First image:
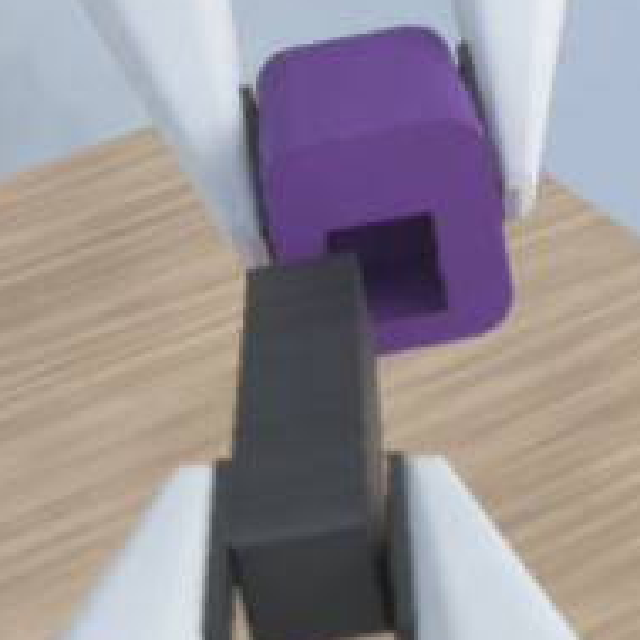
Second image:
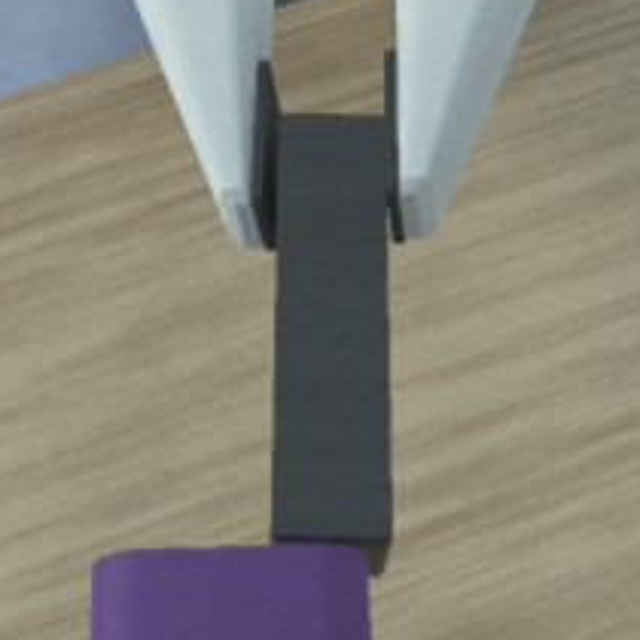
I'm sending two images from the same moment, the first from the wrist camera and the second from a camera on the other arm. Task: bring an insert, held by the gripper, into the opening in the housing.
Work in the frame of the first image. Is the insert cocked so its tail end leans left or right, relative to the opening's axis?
left

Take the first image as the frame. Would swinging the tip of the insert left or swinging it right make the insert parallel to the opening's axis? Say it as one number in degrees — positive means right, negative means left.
-3

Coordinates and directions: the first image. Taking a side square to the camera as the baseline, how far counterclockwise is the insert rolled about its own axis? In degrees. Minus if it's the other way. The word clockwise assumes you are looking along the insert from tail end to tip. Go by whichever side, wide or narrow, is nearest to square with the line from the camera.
12

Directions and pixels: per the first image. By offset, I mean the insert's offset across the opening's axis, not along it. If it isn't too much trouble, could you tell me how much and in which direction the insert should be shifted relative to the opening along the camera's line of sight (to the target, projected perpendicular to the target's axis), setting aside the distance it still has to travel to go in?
0.8 mm toward the camera

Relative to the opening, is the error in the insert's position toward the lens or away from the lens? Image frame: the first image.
Away from the lens

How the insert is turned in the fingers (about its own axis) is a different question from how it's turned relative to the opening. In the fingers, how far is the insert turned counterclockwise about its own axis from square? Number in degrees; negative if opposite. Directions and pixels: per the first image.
9
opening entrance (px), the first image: (386, 271)
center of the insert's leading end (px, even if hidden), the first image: (311, 305)
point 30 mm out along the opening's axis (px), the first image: (416, 418)
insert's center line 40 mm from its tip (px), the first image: (311, 530)
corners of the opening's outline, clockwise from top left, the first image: (320, 232), (432, 210), (450, 310), (341, 331)
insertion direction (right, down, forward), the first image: [-0.08, -0.33, 0.94]
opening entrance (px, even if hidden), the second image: (243, 597)
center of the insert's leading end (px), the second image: (329, 561)
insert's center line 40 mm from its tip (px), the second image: (329, 201)
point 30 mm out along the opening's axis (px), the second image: (236, 313)
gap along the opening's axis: 3.4 mm
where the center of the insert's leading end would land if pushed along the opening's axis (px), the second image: (331, 596)
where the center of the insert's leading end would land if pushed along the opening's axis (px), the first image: (310, 290)
